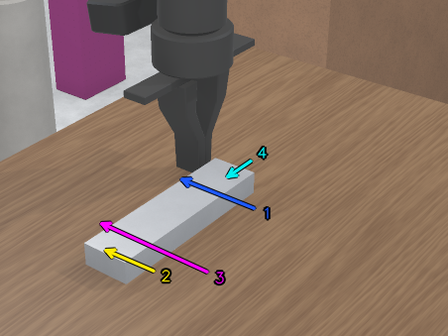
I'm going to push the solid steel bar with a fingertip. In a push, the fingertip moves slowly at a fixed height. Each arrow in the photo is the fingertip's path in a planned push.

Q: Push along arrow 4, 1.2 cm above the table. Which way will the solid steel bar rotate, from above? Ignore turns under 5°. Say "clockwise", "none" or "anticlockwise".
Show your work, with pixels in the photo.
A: The push goes from (250, 161) to (228, 176).
In the photo, it goes mostly left.
The center of mass is at (174, 216).
The push's line passes through the center of mass.
Pushing left, through the center of mass, slides it with almost no turn.
Answer: none
